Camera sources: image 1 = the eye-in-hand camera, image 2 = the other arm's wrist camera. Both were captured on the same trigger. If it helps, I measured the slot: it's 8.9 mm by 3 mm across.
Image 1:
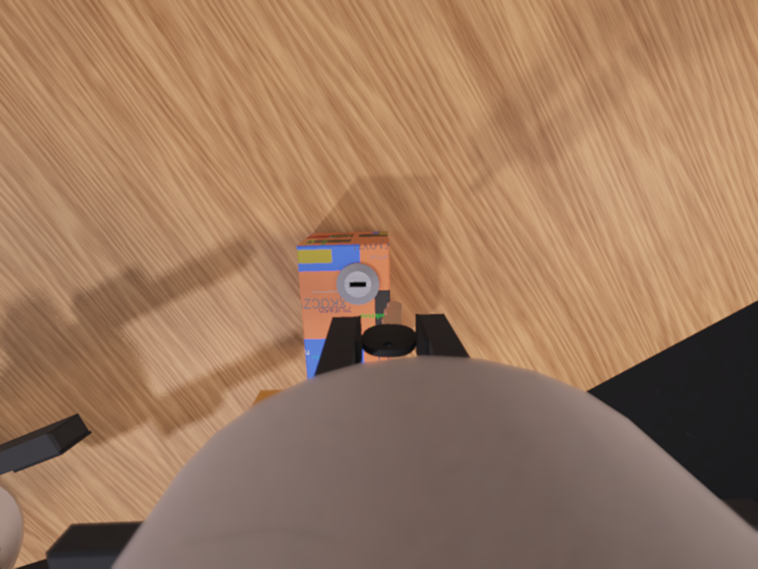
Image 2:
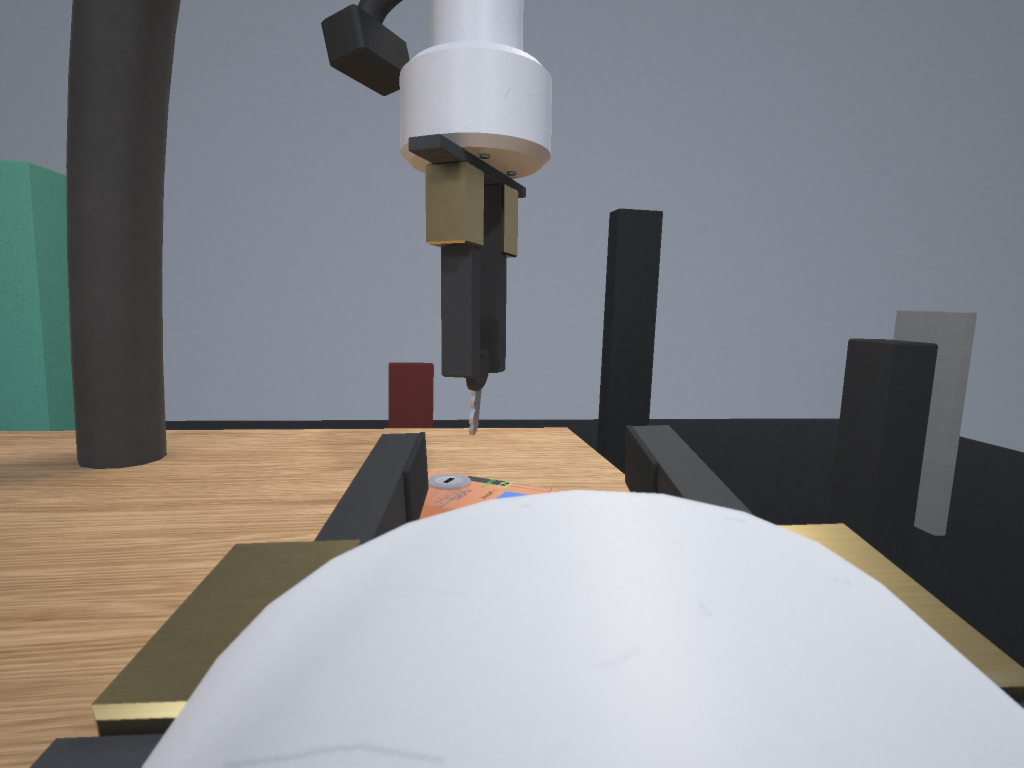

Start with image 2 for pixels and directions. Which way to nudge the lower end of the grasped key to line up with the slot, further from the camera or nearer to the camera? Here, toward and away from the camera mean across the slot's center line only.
Nearer
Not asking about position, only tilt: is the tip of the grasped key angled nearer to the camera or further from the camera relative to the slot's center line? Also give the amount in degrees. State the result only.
Further, 7.1°
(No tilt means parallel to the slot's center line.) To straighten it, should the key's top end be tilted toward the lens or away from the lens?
Away from the lens, 7.1 degrees.
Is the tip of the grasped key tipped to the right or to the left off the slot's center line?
Left
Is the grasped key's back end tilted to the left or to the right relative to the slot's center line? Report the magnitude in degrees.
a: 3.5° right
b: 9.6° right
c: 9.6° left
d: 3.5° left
a
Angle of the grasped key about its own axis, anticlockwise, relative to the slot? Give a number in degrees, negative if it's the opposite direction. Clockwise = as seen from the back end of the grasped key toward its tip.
0.0
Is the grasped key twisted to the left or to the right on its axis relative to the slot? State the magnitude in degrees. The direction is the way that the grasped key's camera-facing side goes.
0.0°
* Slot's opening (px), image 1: (357,284)
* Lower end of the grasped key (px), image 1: (393,303)
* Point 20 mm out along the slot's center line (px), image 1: (355,295)
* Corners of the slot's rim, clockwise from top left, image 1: (349,282), (366,281), (366,286), (349,287)
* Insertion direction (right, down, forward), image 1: [0.01, -0.26, 0.97]
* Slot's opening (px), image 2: (448,480)
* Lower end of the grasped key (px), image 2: (472,434)
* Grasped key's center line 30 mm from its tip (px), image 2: (477,380)
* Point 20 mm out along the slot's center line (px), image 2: (449,442)
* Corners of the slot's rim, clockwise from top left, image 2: (442,482), (450,477), (455,478), (447,483)
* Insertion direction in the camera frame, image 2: [-0.03, 0.99, 0.14]
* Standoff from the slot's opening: 20.9 mm
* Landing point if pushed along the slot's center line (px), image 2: (471,472)
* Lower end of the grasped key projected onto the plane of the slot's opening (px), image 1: (392,291)
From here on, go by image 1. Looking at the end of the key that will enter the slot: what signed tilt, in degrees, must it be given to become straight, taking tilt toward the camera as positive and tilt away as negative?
-6.7°
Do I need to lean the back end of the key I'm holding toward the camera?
Yes.
